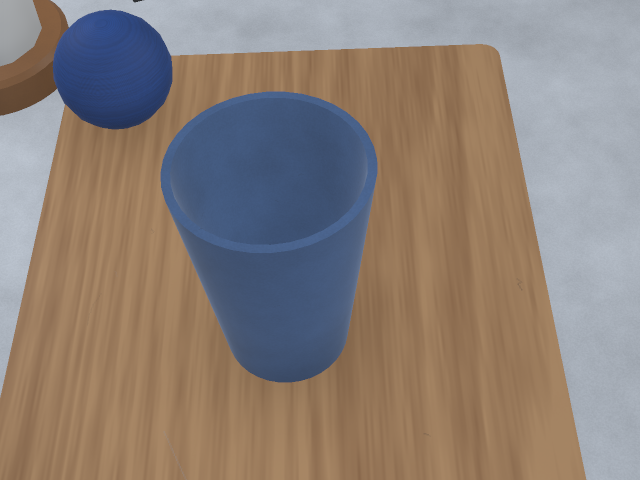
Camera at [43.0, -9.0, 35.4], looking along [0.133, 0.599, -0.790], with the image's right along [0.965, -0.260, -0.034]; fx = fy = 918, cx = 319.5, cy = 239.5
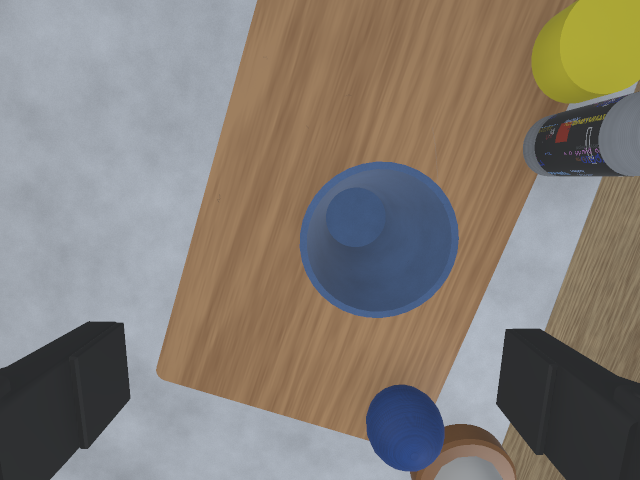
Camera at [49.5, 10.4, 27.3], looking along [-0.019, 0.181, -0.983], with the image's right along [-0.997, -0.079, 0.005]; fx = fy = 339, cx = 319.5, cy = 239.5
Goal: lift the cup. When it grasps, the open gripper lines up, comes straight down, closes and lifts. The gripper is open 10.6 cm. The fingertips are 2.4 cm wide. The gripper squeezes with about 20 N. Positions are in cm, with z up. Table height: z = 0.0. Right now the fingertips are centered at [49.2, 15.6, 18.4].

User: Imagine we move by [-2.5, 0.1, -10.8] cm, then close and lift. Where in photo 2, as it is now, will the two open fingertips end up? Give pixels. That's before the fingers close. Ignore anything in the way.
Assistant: [270, 269] and [446, 273]

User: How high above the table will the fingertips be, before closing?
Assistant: 7.6 cm

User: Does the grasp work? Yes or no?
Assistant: Yes

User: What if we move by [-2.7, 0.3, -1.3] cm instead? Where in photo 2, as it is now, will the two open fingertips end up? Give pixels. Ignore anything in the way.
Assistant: [233, 354] and [558, 359]

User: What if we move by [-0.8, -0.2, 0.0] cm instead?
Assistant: [155, 355] and [527, 361]

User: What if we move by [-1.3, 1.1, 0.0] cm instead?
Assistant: [175, 400] and [538, 405]
